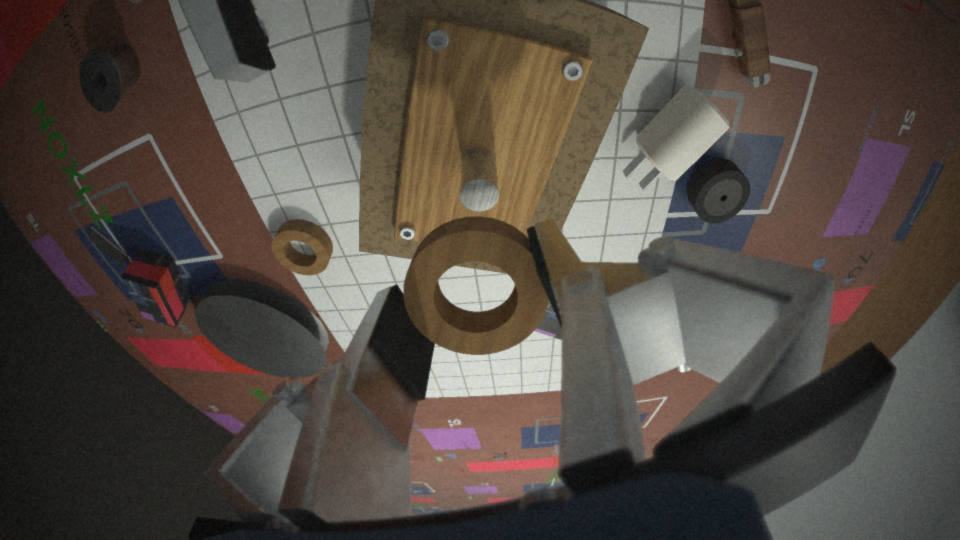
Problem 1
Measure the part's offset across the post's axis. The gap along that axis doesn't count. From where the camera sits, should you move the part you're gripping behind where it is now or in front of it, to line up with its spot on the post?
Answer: In front
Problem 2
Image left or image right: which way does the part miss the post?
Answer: Image left
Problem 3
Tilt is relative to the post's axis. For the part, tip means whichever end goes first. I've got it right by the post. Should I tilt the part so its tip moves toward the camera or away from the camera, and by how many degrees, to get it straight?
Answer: Tip toward the camera, 18°
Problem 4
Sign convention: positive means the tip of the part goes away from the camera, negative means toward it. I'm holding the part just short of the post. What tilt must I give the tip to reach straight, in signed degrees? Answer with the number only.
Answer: -18
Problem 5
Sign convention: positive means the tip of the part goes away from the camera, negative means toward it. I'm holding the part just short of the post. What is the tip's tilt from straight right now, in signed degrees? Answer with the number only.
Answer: 18
